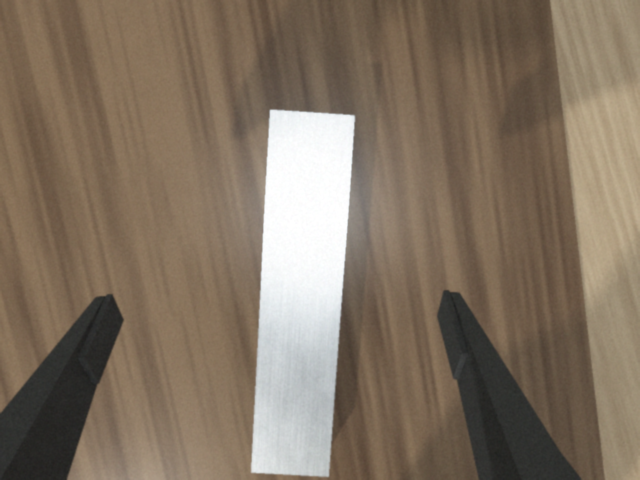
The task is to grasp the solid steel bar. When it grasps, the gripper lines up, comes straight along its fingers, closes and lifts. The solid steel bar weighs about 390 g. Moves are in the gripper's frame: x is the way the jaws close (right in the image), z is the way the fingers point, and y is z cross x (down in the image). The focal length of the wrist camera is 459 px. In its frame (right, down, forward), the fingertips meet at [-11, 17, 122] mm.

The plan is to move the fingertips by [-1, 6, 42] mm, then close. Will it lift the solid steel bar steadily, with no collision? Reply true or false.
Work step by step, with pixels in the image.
Open fingertips: [159, 224] and [407, 222]
Their height above the table: 6 mm
Way in: clear.
The fingers overlap it by 15 mm from their tips.
Width at the pads: 26 mm
Once gripped, the pads press on it head-on.
Weight: about 390 g
Center of mass: [301, 296]
The pads can hold that.
Answer: true

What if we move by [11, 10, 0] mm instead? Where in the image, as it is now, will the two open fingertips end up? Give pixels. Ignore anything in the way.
[170, 329] and [473, 325]

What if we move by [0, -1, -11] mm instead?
[104, 339] and [449, 335]

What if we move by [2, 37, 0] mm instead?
[157, 382] and [425, 378]
